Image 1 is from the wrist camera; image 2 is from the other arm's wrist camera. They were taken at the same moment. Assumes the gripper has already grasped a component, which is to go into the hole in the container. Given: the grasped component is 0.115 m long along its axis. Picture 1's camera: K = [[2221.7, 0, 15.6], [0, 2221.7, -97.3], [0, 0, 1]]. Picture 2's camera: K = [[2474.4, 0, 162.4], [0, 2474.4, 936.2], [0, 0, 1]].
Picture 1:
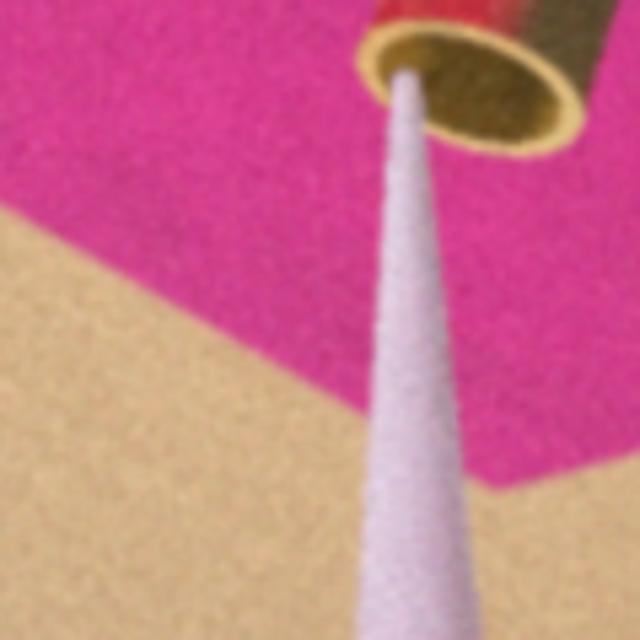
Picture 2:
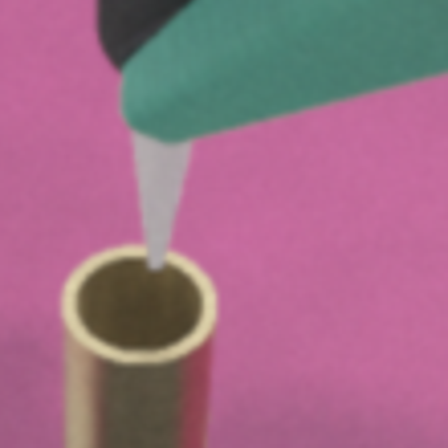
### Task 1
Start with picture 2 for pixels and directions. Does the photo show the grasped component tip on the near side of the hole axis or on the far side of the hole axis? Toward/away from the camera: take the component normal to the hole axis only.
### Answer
Far side
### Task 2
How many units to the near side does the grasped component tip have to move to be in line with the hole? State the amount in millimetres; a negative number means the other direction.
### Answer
4.0
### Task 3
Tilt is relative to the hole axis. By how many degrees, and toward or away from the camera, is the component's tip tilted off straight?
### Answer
18.5 degrees, away from the camera.
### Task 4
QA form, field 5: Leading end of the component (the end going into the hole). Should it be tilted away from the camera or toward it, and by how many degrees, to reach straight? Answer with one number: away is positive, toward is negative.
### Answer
-18.5°
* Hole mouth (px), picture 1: [468, 89]
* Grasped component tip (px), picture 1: [406, 79]
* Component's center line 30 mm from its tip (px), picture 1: [417, 533]
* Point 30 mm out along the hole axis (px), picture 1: [323, 502]
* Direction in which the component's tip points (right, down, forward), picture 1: [0.07, -0.84, 0.54]
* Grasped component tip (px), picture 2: [156, 261]
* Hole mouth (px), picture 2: [139, 303]
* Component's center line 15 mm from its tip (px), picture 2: [159, 189]
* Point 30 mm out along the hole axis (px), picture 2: [147, 62]
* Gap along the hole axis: 1.7 mm
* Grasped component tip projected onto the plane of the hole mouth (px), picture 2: [155, 274]
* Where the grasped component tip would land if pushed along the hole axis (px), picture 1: [414, 58]
